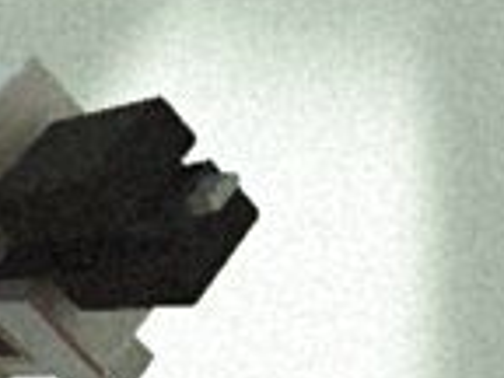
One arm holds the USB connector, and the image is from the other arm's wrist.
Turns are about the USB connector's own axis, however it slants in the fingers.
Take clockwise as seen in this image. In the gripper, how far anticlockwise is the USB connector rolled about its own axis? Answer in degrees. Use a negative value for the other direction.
-4
